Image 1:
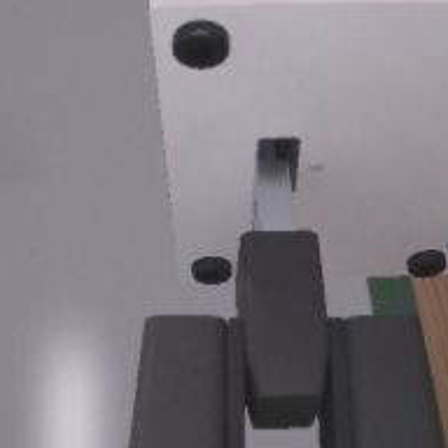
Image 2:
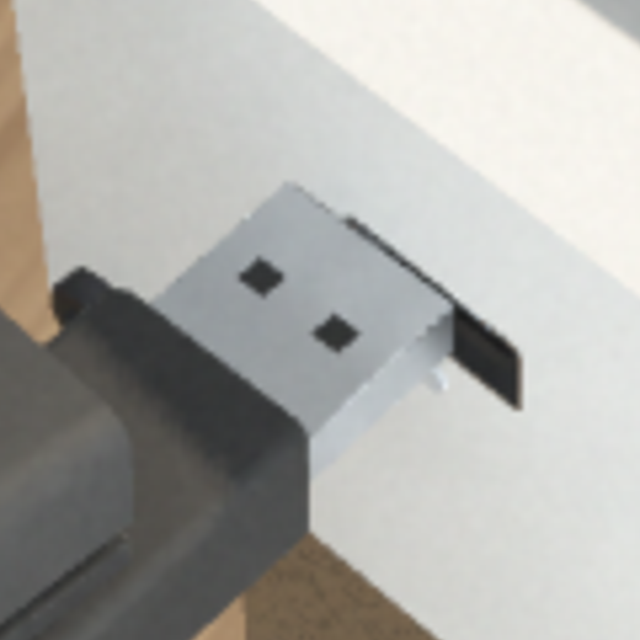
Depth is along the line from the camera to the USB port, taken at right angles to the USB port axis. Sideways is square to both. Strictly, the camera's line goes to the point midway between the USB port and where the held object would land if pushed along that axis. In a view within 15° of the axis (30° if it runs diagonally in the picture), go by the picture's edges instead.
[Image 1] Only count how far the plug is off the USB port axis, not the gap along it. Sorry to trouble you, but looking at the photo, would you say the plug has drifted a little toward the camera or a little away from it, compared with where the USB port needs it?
away
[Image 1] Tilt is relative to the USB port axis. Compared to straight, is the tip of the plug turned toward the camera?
No
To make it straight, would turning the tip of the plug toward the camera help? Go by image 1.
Yes
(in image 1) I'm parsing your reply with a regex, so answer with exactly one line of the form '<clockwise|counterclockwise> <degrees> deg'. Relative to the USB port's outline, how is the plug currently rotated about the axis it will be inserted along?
clockwise 3 deg
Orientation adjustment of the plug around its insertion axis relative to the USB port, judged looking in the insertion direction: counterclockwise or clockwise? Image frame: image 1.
counterclockwise
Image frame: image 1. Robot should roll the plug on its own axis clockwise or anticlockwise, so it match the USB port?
anticlockwise
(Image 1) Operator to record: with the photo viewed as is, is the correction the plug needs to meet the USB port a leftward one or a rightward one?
Rightward
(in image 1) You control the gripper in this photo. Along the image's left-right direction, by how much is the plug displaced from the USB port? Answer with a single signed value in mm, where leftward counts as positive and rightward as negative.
+1.3 mm
